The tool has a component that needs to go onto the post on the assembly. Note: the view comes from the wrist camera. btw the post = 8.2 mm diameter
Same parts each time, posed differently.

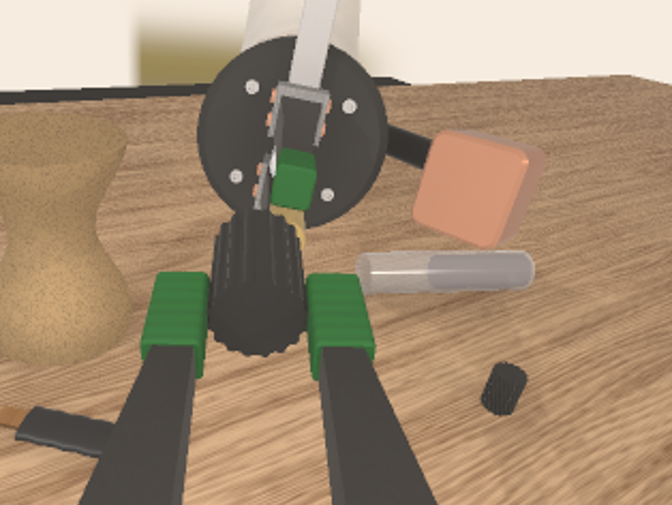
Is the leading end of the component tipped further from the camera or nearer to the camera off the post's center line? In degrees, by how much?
12° nearer
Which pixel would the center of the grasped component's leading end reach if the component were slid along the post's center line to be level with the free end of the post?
(258,238)
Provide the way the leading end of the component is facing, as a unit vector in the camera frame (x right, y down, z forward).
[0.01, -0.59, 0.81]
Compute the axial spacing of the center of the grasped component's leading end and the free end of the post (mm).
4.3

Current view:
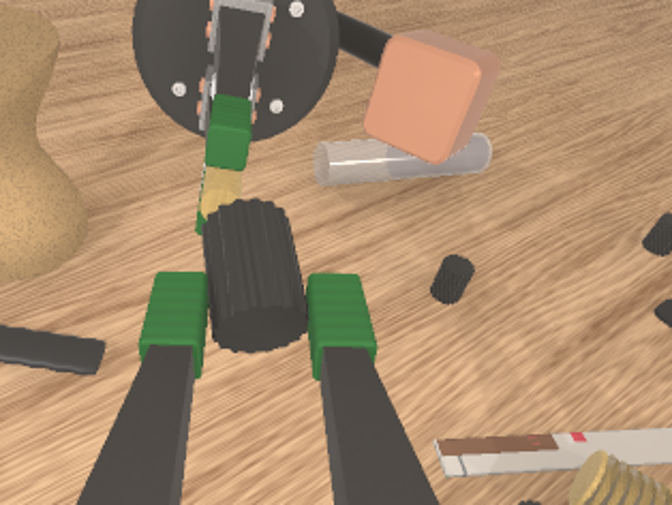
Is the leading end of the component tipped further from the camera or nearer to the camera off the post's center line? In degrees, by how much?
17° nearer
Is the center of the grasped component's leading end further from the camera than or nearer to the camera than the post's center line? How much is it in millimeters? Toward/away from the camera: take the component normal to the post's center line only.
0.2 mm further
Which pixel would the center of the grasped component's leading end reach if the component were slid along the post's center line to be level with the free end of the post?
(245,210)
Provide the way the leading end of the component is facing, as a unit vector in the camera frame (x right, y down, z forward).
[-0.13, -0.82, 0.55]
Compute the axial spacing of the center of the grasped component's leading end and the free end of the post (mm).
6.5

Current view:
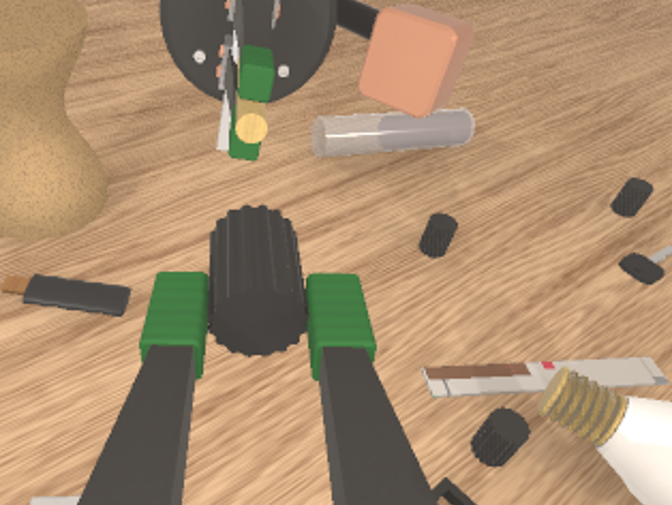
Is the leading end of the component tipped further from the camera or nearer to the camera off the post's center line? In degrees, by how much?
4° nearer
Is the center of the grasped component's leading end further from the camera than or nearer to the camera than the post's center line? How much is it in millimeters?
2.7 mm further
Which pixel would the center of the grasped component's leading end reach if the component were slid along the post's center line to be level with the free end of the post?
(251,138)
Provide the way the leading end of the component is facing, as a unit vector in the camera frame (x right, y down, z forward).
[-0.04, -0.67, 0.74]
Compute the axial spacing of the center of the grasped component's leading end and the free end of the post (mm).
46.6

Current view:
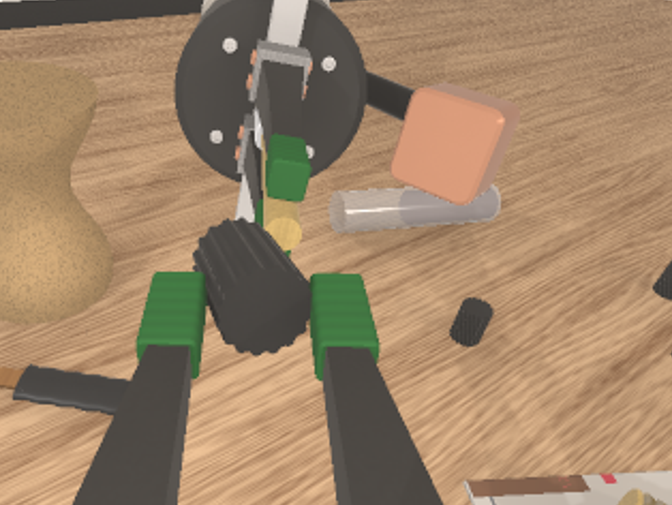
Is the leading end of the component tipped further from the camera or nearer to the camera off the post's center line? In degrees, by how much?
6° further
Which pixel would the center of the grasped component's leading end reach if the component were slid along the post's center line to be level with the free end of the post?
(235,234)
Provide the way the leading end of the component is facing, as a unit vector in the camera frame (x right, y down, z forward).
[-0.26, -0.43, 0.86]
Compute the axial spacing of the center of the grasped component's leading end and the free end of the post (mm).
9.7

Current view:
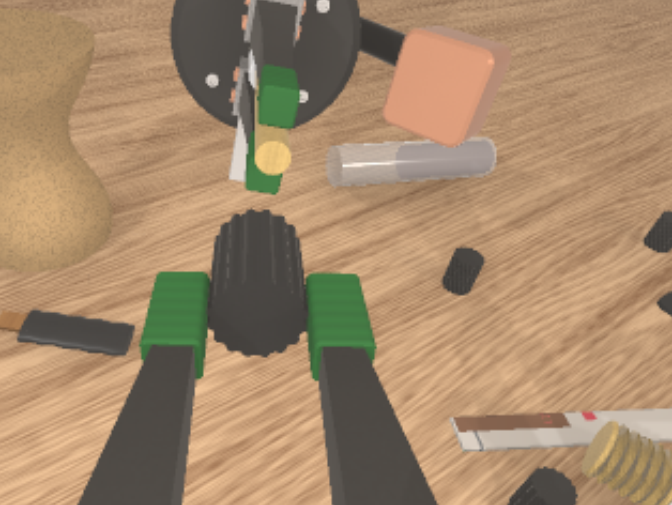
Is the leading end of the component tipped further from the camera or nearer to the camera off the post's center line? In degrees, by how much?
0°
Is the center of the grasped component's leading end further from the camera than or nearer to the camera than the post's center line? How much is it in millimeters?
7.9 mm further
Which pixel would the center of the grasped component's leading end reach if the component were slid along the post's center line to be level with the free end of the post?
(257,190)
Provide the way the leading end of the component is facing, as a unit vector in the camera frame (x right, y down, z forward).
[0.01, -0.58, 0.81]
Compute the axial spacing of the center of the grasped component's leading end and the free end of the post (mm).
24.3
